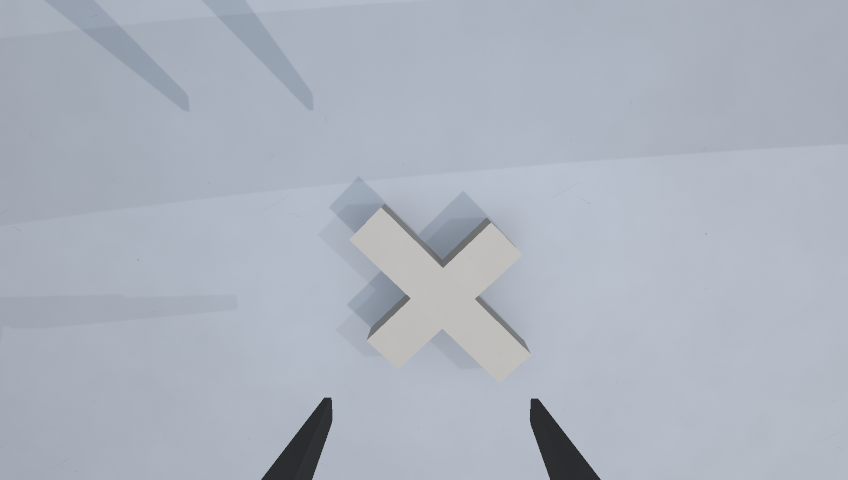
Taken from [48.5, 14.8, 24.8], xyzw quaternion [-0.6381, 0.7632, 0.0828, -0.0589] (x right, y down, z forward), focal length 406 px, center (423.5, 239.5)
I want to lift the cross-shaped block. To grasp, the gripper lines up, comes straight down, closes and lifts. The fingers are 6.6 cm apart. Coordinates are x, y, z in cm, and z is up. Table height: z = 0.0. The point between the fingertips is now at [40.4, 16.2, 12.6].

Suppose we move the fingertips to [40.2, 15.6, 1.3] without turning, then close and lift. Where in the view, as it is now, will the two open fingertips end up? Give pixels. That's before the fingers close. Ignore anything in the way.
[387, 295] and [496, 295]

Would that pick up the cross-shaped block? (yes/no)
yes
